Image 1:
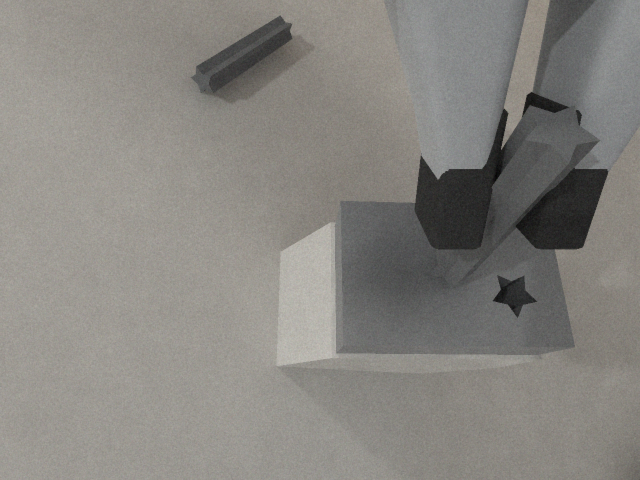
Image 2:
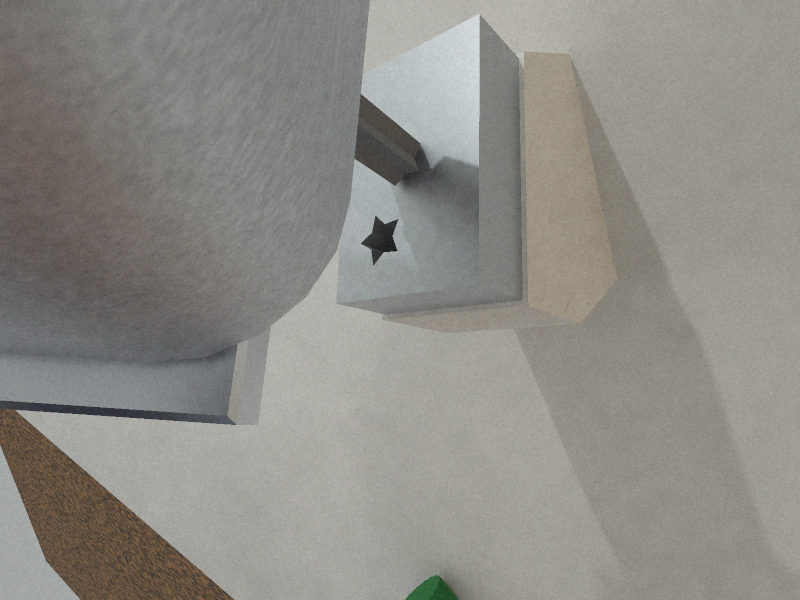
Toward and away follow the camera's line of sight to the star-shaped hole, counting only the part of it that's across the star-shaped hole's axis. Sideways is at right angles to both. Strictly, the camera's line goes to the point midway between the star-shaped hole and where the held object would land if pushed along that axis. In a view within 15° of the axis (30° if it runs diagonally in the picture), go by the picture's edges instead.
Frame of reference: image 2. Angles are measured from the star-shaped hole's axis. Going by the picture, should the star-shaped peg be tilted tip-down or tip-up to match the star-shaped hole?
tip-up

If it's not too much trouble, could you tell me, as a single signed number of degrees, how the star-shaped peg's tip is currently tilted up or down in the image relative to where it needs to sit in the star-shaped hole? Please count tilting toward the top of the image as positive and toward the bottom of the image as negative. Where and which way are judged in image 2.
-5°

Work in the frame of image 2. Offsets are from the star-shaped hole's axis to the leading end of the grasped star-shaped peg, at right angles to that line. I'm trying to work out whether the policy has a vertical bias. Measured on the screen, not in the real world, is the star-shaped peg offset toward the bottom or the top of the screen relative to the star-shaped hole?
Top
